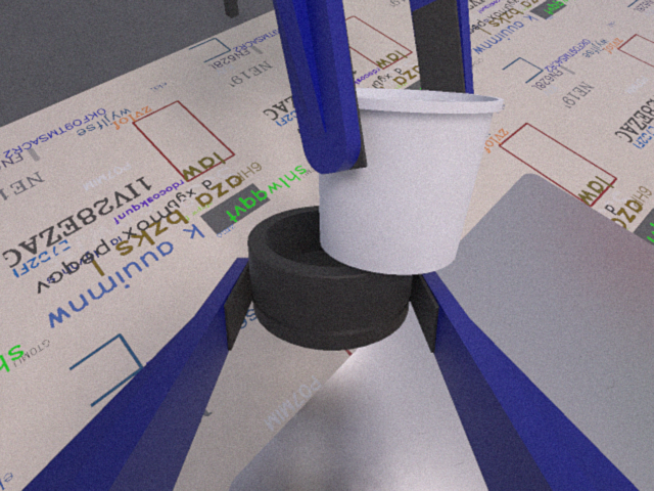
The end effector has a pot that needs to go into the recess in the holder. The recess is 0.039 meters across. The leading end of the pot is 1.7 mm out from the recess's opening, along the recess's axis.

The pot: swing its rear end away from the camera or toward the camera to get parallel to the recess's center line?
toward
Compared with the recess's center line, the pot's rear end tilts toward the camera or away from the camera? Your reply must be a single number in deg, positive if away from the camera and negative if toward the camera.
2
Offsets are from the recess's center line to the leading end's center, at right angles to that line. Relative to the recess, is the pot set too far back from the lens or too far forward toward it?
Too far forward toward the lens, 7.7 mm.
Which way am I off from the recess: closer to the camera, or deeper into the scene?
Closer to the camera.
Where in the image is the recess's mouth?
(331, 234)
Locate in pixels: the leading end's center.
(386, 242)
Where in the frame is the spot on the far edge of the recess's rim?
(335, 210)
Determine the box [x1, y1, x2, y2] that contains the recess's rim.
[265, 210, 398, 266]
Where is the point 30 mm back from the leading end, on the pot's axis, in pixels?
(399, 129)
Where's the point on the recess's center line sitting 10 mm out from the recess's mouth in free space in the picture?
(331, 202)
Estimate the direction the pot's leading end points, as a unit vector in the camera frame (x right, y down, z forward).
[-0.04, 0.91, 0.41]
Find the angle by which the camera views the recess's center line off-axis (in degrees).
65 degrees
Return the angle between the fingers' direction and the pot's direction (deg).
17 degrees
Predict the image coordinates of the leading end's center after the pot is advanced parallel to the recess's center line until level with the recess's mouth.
(386, 248)
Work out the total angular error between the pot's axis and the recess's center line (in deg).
3 degrees
